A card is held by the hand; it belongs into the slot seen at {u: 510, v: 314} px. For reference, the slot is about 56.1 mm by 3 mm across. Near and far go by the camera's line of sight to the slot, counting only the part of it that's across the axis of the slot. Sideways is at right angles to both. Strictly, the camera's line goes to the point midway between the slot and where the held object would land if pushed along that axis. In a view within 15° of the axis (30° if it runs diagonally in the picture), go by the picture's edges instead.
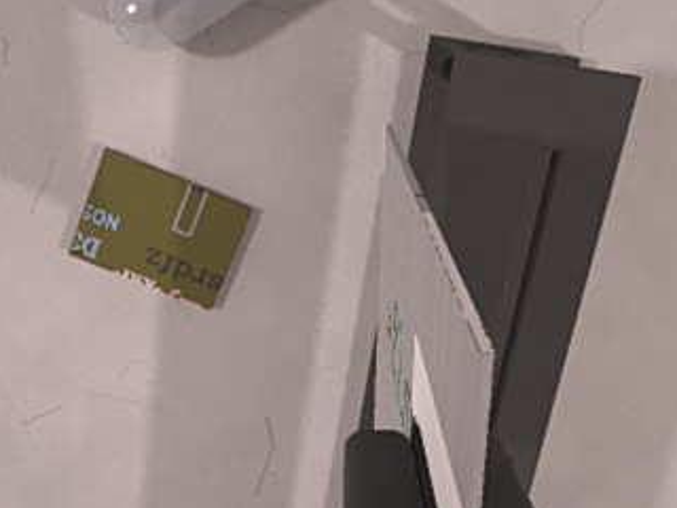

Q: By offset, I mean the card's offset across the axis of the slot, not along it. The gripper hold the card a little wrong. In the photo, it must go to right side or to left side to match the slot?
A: Right side

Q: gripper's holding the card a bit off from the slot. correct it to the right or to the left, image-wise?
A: to the right

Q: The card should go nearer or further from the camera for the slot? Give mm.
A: Further, 15 mm.

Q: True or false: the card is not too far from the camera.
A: True

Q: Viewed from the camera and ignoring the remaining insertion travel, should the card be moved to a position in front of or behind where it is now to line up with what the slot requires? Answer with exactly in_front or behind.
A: behind

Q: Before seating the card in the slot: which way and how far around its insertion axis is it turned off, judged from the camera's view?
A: counterclockwise 8°

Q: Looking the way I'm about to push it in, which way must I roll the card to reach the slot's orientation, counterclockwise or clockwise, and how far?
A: Clockwise, 8°.
